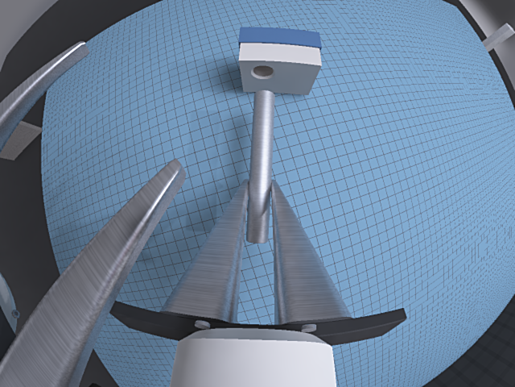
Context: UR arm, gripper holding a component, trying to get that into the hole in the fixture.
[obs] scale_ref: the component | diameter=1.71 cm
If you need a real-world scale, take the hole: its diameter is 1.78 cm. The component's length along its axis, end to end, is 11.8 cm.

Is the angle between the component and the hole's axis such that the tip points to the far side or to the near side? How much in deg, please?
2° to the near side

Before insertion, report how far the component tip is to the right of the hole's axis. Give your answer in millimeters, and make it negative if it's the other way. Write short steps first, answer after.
Tip at [264, 95], hole at [263, 72]
Gap along the axis ≈ 24.1 mm
Pushed straight in, it lands at [265, 72]
Its miss has a component of 1.9 px right
Scale that way ≈ 1.15 px/mm
Offset = 1.9 / 1.15 = 1.7 mm
So: 1.7

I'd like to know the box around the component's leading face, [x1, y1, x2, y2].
[254, 90, 274, 99]

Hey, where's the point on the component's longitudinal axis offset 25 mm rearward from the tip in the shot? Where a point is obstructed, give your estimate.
[263, 122]

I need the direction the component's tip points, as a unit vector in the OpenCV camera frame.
[0.05, -1.00, 0.01]

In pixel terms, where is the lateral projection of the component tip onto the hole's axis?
[262, 95]

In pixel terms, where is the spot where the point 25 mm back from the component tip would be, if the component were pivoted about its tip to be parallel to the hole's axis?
[263, 122]
